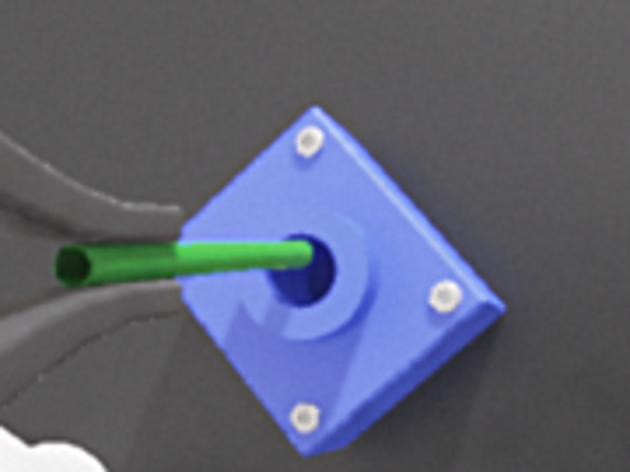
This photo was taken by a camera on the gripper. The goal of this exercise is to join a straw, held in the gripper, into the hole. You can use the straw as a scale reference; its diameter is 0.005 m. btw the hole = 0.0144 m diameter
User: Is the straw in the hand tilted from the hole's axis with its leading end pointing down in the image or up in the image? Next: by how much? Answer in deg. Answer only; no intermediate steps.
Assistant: Up, 6°
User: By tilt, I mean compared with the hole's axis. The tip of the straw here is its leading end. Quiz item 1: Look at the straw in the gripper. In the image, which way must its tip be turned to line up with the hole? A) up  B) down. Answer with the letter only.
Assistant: B
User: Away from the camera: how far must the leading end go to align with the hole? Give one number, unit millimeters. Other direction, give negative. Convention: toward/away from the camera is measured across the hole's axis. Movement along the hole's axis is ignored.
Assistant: -1
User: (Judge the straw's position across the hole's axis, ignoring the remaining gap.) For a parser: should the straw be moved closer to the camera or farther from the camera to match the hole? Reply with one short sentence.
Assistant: It should be moved closer to the camera.
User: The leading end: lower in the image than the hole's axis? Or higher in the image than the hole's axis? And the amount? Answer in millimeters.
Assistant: Higher, 3 mm
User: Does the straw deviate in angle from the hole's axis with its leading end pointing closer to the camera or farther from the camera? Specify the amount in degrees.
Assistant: Farther, 2°
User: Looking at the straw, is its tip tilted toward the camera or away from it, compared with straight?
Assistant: away
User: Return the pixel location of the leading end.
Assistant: [299, 253]
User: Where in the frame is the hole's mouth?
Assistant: [300, 270]
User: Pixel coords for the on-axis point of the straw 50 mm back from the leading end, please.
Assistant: [202, 259]
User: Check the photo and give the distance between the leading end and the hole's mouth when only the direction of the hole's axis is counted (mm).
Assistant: 0 mm
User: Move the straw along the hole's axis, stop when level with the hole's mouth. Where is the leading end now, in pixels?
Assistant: [300, 254]
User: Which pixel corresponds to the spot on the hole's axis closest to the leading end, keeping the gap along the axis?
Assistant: [299, 270]
